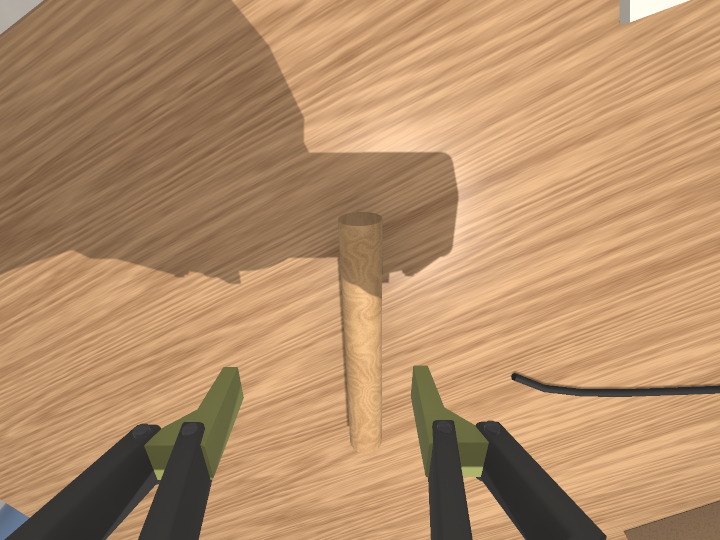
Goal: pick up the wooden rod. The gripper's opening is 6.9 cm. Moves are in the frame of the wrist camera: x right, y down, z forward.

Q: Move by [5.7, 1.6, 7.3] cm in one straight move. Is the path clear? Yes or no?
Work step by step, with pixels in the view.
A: Path of the gripper's tip: [326, 382] to [431, 371]
Height above the table: 6.8 cm to 1.1 cm
After 7.9 cm, a finger hits the wooden rod at [359, 363].
Answer: No
